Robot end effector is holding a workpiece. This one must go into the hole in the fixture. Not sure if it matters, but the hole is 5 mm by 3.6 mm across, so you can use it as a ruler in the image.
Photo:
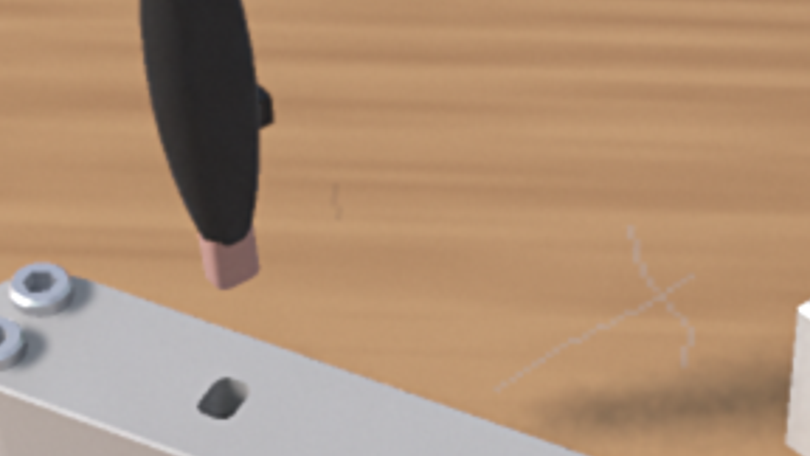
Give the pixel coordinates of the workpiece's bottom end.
[232, 272]
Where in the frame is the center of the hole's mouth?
[224, 398]
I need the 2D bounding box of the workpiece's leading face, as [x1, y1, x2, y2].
[205, 255, 259, 290]
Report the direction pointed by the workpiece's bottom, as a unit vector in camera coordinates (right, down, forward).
[-0.06, 0.57, 0.82]
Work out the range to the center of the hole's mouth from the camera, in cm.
22.5 cm
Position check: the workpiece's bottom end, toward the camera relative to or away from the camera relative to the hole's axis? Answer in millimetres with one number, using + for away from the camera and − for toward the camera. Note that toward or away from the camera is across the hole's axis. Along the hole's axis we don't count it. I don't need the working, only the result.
6.1
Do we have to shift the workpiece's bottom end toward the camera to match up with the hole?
yes
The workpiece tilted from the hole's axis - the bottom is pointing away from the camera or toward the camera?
away
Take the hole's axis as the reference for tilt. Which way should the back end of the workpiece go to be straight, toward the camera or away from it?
Away from the camera, by 2°.
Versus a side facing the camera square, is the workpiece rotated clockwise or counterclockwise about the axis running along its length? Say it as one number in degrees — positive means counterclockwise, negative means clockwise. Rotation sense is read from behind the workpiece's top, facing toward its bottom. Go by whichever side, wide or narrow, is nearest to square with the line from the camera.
27
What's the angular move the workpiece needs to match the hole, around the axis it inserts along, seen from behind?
27 degrees counterclockwise
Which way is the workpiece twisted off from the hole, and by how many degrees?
Clockwise, 27°
